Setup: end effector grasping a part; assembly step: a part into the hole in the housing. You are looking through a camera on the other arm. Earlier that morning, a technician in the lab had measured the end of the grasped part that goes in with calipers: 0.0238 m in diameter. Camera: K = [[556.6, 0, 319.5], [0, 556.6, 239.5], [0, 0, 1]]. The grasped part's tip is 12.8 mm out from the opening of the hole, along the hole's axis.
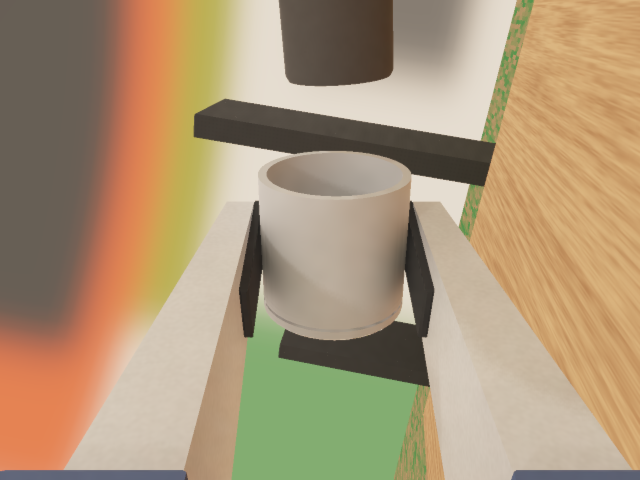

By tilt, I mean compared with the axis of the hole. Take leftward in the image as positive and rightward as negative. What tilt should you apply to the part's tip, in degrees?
4°
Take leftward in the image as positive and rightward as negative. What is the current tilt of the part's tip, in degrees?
-4°
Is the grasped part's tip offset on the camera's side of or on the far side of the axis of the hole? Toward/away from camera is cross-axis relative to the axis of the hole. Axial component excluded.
far side
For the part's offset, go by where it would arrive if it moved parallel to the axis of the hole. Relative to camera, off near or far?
Far
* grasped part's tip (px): (339, 77)
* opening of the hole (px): (334, 172)
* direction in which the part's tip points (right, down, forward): [0.07, 0.91, 0.42]
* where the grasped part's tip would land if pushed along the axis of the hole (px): (338, 134)
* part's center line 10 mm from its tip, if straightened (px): (340, 28)
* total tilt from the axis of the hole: 4°
